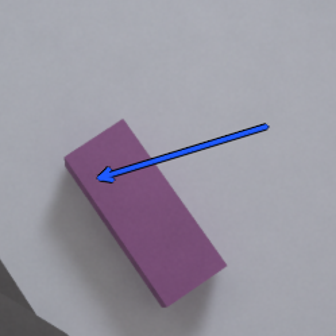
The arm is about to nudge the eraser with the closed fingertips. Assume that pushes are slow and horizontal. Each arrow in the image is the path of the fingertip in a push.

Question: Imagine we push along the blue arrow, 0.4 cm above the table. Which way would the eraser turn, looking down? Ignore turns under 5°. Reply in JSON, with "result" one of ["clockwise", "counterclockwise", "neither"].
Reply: {"result": "counterclockwise"}
